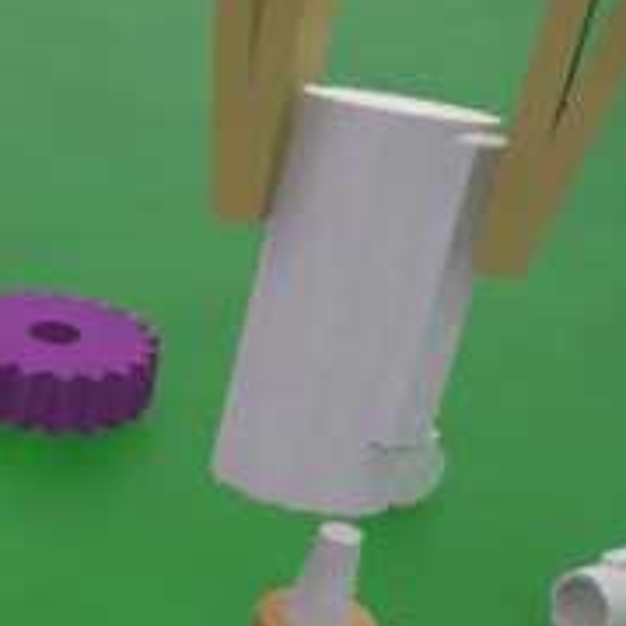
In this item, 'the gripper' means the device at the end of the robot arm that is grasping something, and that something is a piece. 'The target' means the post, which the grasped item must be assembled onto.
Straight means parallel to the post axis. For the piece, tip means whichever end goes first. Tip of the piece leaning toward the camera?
Yes

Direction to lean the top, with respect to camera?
Toward the camera.

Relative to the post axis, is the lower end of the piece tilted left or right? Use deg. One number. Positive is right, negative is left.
0

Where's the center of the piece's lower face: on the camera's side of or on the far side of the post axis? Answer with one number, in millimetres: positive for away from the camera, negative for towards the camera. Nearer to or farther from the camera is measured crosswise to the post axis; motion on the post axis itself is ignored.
1.2
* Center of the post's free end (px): (341, 532)
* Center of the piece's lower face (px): (298, 486)
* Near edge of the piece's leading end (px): (291, 510)
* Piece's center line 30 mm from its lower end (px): (383, 170)
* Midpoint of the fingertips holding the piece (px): (375, 229)
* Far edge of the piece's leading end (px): (305, 463)
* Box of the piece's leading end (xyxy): [210, 456, 388, 518]
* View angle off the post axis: 62°
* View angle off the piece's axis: 75°
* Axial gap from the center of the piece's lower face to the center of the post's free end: 3.4 mm
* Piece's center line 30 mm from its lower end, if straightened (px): (376, 183)
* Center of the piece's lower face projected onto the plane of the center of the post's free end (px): (291, 515)
